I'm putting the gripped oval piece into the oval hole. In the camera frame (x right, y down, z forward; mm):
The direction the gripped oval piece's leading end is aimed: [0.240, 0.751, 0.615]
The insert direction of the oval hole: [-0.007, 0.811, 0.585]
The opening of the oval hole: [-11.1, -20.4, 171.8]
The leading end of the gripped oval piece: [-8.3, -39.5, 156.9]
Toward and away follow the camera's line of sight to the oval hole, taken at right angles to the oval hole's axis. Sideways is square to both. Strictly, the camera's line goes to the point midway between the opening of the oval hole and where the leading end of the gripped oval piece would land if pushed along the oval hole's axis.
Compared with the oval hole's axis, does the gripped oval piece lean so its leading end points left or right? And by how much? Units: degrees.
Right, 14°
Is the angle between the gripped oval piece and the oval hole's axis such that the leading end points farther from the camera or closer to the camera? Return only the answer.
Farther
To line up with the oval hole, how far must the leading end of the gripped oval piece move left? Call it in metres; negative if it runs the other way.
0.0026
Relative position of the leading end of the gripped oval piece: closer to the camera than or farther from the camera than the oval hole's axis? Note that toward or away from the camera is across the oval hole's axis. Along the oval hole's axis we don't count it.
Closer
